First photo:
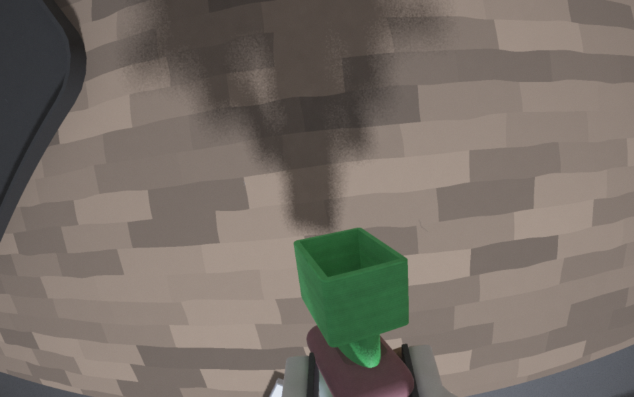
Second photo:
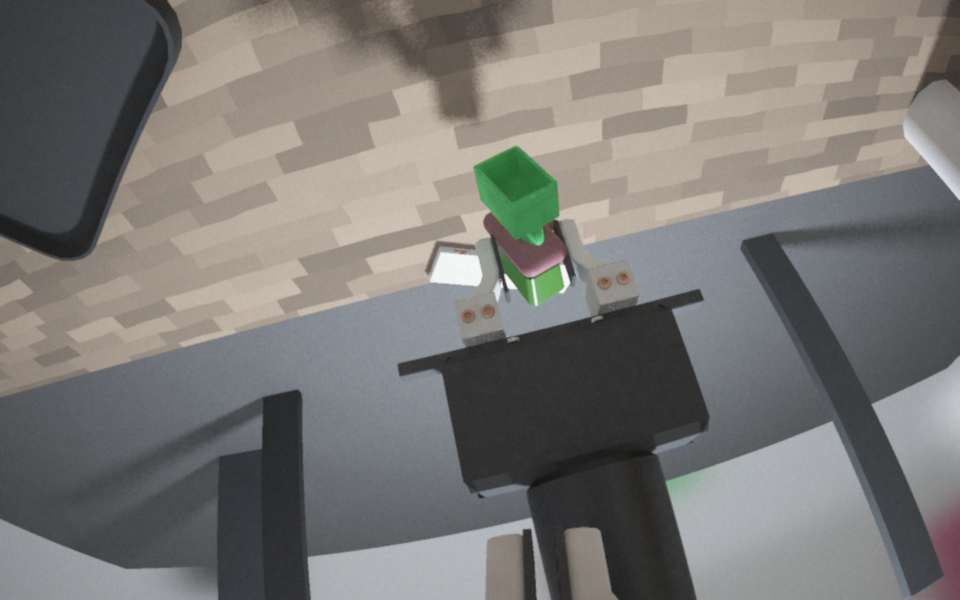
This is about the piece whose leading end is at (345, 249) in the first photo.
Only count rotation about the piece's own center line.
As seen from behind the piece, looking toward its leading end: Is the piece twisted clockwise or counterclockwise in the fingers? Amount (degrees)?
clockwise, 19°

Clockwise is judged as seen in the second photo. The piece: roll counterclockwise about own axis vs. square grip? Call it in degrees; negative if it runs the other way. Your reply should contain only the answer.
+19

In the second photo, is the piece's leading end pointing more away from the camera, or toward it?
toward

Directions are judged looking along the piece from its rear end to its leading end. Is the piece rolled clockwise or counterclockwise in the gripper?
clockwise
